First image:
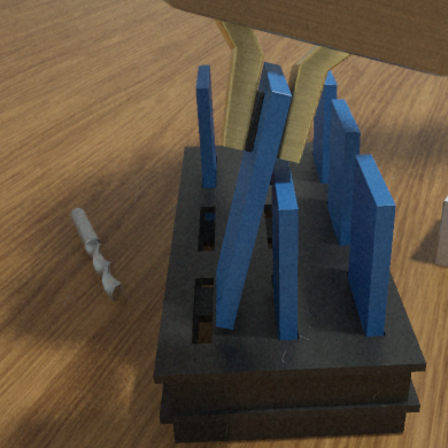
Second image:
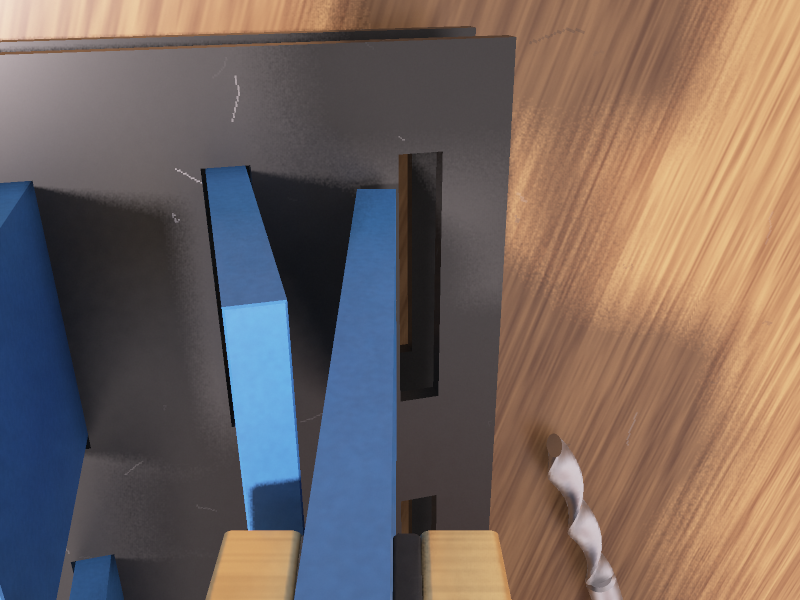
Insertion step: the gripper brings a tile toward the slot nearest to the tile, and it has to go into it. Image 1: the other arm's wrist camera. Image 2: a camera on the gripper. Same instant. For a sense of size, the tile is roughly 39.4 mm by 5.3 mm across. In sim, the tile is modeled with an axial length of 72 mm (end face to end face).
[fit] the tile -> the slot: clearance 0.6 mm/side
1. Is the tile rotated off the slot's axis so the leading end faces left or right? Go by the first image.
left

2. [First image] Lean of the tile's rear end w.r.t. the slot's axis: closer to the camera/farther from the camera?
farther

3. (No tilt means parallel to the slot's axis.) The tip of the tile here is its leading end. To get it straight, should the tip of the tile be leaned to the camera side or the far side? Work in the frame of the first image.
Lean it 2° to the far side.

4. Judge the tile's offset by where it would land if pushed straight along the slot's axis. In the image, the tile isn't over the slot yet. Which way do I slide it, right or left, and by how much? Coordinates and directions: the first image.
Left, 7.2 mm

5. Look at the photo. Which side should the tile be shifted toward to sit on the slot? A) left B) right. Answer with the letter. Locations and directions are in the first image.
A

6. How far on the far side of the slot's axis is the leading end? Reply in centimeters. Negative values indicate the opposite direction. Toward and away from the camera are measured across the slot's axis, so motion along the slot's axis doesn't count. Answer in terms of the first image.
0.28

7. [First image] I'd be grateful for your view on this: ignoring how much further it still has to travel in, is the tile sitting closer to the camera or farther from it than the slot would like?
farther

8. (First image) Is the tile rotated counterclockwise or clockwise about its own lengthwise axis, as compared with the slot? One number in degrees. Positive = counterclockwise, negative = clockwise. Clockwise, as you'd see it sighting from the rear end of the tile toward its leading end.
0
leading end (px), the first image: (224, 298)
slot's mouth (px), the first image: (203, 308)
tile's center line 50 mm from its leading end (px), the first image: (258, 153)
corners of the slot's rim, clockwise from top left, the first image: (195, 278), (213, 277), (212, 343), (190, 344)
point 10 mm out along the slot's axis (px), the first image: (200, 282)
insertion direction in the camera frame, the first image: [0.02, 0.81, 0.58]
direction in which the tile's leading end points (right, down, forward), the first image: [-0.24, 0.83, 0.51]
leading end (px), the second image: (378, 314)
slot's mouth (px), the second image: (420, 285)
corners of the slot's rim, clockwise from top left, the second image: (398, 154), (442, 151), (438, 395), (400, 401)
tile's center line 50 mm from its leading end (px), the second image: (364, 580)
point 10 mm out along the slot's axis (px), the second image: (440, 312)
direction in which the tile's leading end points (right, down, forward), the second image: [0.00, -0.46, 0.89]
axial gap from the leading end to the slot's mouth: 0.18 cm
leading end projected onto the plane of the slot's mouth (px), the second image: (375, 309)
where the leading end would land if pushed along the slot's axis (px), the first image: (224, 302)

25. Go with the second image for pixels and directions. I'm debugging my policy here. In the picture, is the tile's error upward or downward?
Downward
